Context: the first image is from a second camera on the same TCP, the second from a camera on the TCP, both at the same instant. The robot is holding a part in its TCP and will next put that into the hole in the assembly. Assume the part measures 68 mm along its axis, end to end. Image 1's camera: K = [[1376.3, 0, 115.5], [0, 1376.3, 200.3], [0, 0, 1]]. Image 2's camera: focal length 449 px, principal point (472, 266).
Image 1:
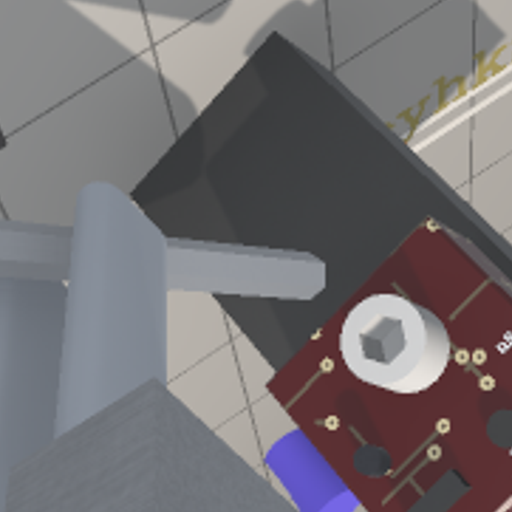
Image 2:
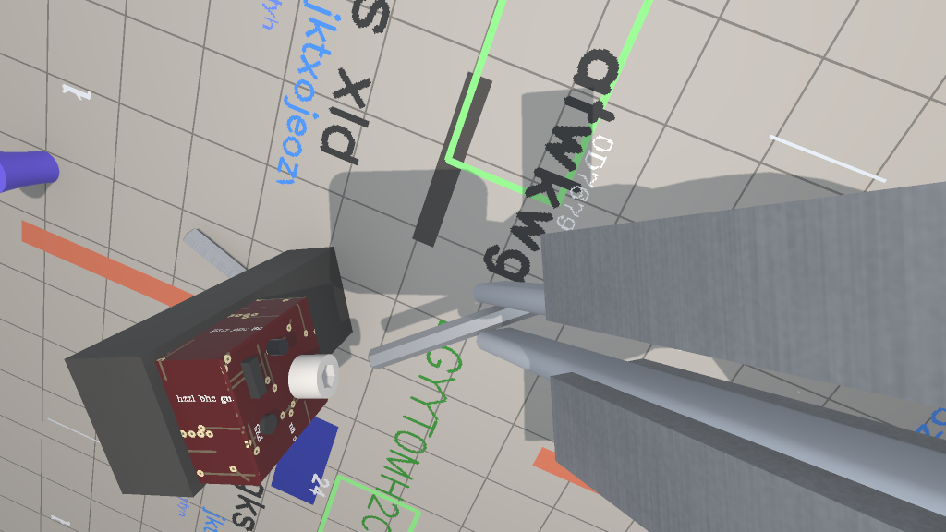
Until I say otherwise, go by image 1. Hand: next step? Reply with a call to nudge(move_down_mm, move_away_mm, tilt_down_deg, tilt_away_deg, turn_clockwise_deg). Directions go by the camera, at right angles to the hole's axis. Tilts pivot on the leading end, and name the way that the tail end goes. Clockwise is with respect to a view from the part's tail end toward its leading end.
nudge(4.0, -8.5, -12, -11, -15)
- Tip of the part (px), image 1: (311, 276)
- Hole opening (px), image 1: (382, 339)
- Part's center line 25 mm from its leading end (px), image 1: (174, 263)
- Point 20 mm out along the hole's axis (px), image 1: (316, 312)
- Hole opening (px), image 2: (328, 376)
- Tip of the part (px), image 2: (372, 359)
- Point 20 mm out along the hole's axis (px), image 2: (395, 375)
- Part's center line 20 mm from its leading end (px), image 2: (433, 338)
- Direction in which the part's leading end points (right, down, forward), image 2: [-0.92, 0.34, 0.19]
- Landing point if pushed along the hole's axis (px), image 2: (343, 360)
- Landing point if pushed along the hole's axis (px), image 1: (341, 289)

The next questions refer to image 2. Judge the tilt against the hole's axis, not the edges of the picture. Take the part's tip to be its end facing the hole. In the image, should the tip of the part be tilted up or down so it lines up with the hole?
up
